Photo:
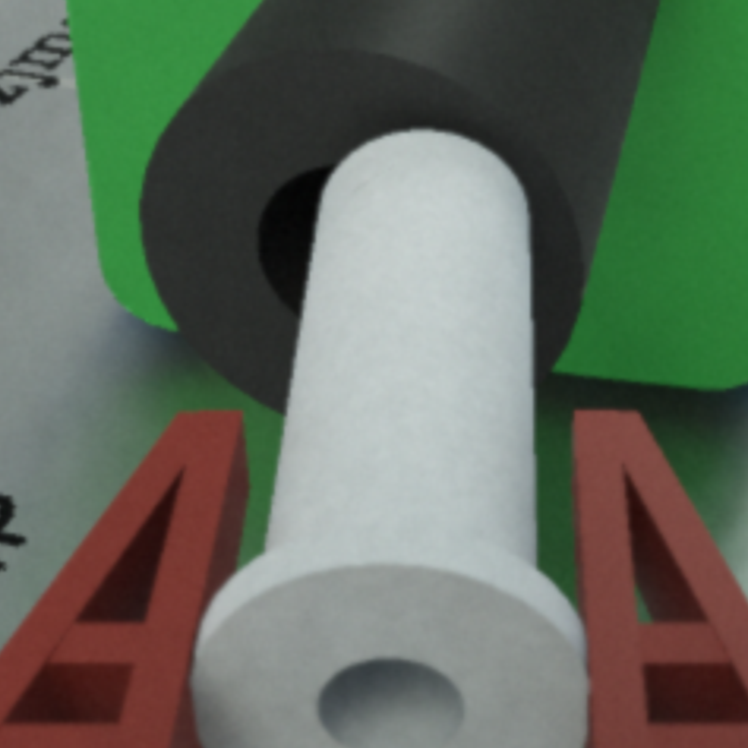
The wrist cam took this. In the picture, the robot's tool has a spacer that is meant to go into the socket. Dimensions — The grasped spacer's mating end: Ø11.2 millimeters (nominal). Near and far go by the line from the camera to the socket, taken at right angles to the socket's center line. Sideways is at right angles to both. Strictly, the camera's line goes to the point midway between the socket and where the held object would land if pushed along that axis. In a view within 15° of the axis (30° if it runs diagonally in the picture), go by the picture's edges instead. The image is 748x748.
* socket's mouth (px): (357, 256)
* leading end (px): (424, 220)
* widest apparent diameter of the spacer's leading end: 208 px
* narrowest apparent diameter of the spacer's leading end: 172 px
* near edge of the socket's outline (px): (393, 175)
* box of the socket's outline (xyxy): [257, 164, 458, 343]
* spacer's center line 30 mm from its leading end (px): (395, 647)
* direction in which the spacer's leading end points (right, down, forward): [0.00, -0.53, 0.85]
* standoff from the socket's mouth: 1 mm
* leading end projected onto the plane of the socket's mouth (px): (429, 209)
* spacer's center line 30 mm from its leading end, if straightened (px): (255, 607)
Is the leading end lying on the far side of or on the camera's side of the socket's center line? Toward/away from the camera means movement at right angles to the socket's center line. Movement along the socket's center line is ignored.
camera's side
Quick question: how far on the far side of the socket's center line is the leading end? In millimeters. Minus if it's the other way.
-5
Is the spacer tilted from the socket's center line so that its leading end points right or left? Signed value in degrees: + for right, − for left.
-11
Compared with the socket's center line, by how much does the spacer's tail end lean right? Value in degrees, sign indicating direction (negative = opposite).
11
